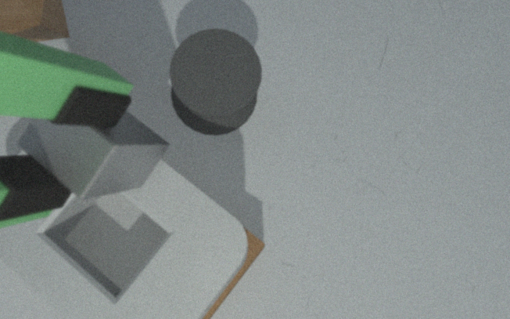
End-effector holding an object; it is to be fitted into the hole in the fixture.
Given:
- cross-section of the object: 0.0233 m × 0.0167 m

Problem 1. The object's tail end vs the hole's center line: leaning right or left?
Left

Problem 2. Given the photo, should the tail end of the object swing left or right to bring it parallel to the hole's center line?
Right

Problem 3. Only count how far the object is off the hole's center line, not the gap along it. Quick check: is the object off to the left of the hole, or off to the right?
It's off to the right.

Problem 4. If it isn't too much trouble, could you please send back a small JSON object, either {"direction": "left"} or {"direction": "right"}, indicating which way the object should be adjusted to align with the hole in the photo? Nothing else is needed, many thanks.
{"direction": "left"}

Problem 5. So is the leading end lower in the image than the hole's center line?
No

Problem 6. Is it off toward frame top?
Yes

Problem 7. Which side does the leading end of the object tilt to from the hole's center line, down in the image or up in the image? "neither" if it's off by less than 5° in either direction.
Up

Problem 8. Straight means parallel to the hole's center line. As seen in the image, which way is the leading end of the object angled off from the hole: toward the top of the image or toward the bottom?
top
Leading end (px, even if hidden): (128, 144)
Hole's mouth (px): (104, 232)
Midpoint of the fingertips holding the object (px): (79, 141)
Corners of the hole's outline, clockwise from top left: (94, 171), (167, 232), (114, 298), (41, 232)
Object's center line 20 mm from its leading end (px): (97, 144)
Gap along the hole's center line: 3 mm
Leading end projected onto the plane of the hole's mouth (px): (130, 146)
